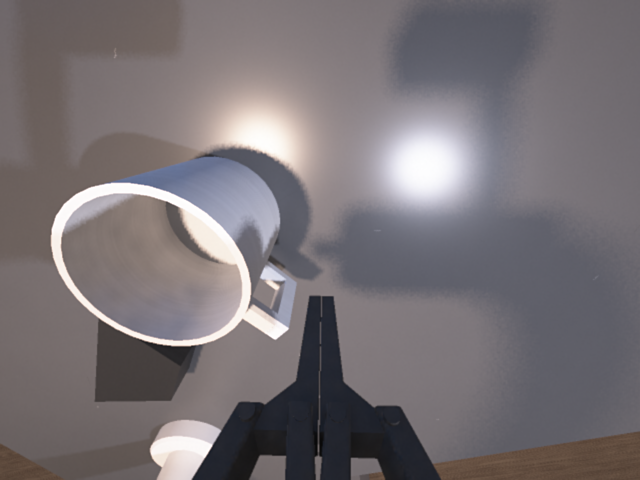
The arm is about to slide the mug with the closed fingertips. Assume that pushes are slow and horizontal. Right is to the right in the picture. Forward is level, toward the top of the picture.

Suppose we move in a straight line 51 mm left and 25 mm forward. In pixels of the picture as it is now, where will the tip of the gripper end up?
(207, 263)

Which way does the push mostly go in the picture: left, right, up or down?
left

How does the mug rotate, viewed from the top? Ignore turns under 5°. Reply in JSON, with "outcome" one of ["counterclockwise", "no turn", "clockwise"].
{"outcome": "counterclockwise"}

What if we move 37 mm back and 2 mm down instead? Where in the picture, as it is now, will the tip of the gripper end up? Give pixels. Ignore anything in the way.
(321, 356)

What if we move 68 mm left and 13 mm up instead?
(166, 326)
